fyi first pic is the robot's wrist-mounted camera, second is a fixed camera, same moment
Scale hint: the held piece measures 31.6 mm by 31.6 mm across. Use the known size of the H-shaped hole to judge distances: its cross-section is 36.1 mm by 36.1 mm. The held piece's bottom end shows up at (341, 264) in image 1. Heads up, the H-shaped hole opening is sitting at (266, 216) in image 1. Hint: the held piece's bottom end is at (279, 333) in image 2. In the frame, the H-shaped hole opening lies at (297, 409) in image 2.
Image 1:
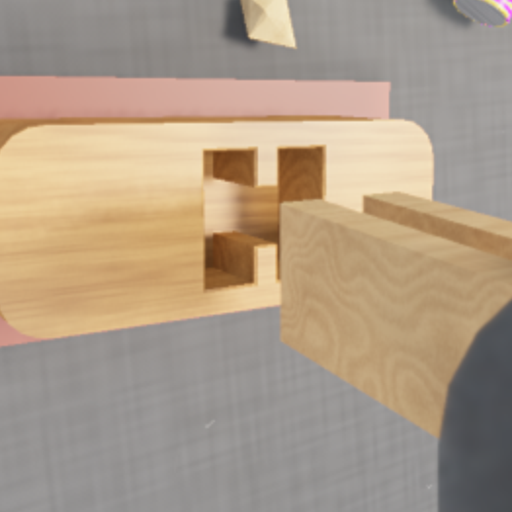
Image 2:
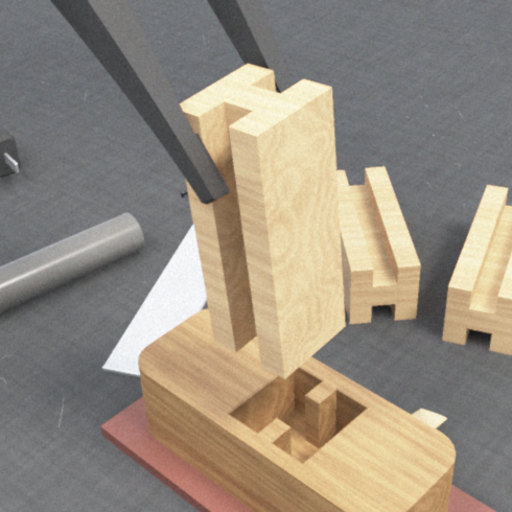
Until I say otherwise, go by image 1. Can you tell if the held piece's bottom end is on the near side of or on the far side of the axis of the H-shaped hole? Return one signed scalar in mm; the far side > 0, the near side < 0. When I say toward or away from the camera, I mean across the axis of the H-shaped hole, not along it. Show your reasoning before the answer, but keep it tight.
Image 1: leading end at (341, 264), H-shaped hole at (266, 216)
Image 2: leading end at (279, 333), H-shaped hole at (297, 409)
Let g be the gap along the axis, d the offset away from image 1's camera, and s the offset downward in image 1
s ≈ 6.4 mm
In image 1 it looks 19.3 mm out along the axis: 0.51 g + 0.86 d - 0.02 s = 19.3
In image 2 it looks 25.6 mm out along the axis: 0.7 g - 0.62 d - 0.35 s = 25.6
Solving: g = 39.2 mm, d = -0.7 mm
Final answer: -0.7
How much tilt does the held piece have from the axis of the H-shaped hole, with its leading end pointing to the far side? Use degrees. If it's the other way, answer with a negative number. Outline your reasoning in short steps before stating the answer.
Leading end at (341, 264)
30 mm back along its center line: (417, 296)
If it were straight, that would be at (422, 289)
The difference has a component of 3.1 px to the near side
At about 3.7 px/mm, that's 3.1 / 3.7 = 0.8 mm
Its rear end leans asin(0.8 / 30) = 2° that way, so its leading end points to the far side
Final answer: 2
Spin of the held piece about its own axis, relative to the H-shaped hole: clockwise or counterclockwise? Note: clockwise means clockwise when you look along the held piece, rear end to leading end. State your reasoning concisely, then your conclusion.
Across its leading end, its midline runs from (340, 329) to (341, 197)
Matched to the H-shaped hole, that would run from (338, 329) to (343, 196)
So it's rolled about 2° counterclockwise
Final answer: counterclockwise
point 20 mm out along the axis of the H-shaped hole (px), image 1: (306, 226)
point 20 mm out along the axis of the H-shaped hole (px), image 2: (297, 369)
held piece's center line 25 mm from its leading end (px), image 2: (272, 275)
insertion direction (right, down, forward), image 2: [0.06, 0.77, 0.63]
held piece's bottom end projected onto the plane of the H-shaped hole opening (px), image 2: (282, 415)
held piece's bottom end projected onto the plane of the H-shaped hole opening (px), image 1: (258, 238)
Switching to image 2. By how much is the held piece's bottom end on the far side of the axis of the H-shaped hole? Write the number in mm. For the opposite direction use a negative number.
-2.6
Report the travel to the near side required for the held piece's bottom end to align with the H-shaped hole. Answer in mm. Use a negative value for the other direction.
-2.6
